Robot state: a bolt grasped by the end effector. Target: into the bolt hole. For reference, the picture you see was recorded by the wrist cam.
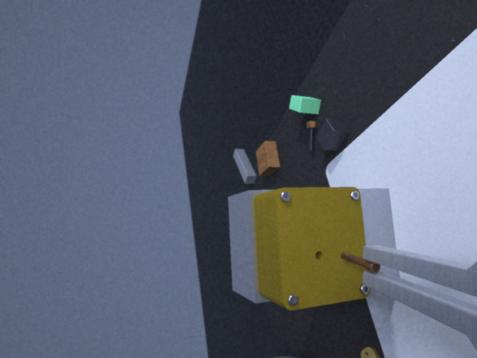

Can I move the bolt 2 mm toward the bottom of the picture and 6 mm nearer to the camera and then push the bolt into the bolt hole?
Not yet. Swing the bolt's back end 8.5 degrees toward the top of the picture, pivoting on its tip. Then make that move, and guide it straight in.

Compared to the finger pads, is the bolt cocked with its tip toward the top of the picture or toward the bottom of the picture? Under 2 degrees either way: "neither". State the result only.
neither

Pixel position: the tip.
(343, 255)

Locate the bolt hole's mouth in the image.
(319, 255)

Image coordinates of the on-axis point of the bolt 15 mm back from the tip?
(362, 262)

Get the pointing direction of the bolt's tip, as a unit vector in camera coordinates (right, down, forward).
[-0.35, 0.00, 0.94]

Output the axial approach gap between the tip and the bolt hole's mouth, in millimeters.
14

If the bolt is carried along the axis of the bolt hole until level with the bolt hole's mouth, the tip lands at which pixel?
(328, 253)
